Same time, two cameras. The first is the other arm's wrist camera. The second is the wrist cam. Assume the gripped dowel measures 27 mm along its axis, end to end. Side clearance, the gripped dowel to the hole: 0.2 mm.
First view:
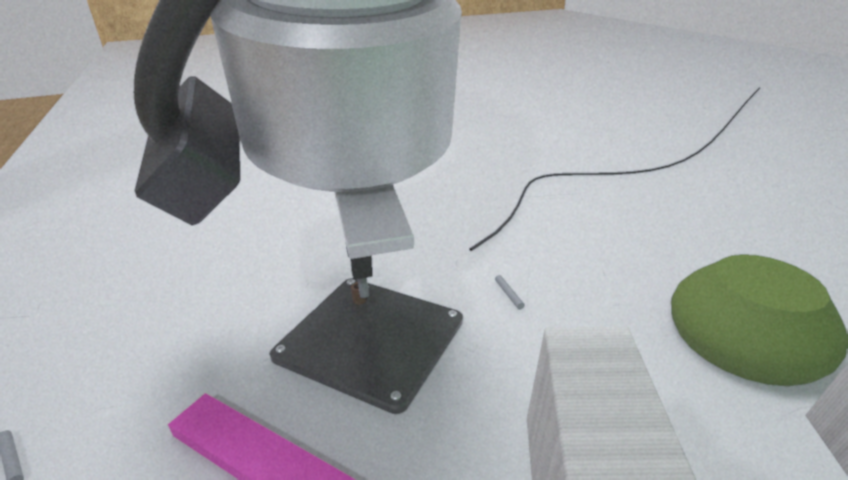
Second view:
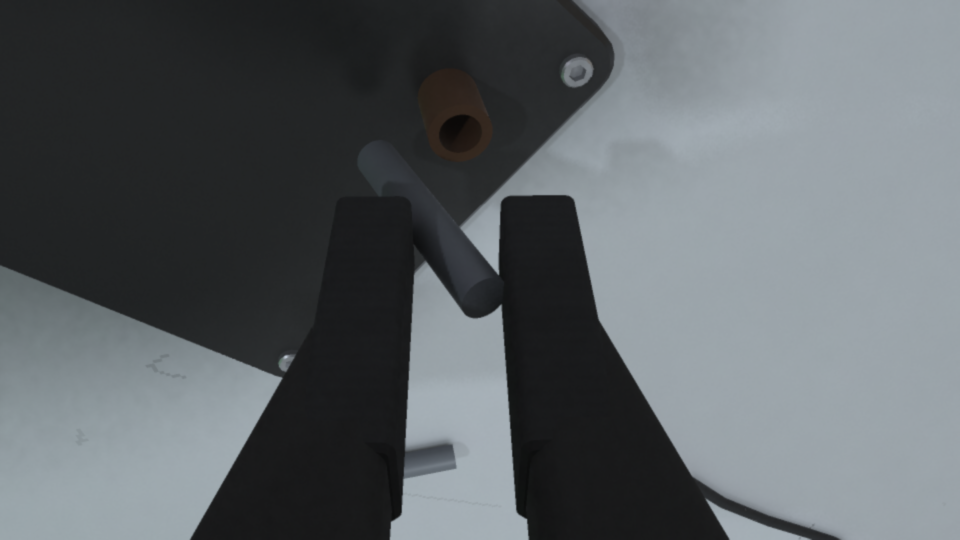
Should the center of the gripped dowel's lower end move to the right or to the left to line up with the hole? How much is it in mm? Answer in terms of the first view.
left, 2.7 mm
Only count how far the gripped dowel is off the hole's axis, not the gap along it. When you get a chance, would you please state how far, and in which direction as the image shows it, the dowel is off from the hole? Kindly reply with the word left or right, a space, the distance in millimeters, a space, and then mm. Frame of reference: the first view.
right 2.7 mm
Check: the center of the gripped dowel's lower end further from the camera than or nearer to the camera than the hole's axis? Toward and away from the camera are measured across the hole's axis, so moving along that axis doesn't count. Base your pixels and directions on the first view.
nearer
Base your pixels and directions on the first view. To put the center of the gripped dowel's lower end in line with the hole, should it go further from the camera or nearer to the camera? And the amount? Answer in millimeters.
further, 9.9 mm
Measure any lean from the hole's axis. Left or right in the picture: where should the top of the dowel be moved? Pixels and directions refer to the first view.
Right
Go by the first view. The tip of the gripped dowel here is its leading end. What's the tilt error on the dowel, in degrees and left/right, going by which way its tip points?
2° right
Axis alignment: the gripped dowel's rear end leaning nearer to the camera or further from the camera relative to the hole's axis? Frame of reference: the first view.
further
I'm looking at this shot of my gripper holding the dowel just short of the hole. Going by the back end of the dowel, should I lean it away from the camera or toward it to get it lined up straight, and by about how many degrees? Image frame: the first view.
Toward the camera, 16°
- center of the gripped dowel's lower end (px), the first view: [364, 295]
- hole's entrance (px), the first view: [358, 286]
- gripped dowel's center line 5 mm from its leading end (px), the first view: [363, 286]
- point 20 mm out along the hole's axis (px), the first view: [354, 254]
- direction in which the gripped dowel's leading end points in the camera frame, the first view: [0.09, 0.96, 0.27]
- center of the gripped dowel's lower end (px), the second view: [376, 158]
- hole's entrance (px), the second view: [460, 134]
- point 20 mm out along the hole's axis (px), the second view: [495, 237]
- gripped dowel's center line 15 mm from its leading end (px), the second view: [430, 228]
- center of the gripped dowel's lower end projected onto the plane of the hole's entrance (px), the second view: [376, 154]
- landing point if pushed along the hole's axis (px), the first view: [364, 296]
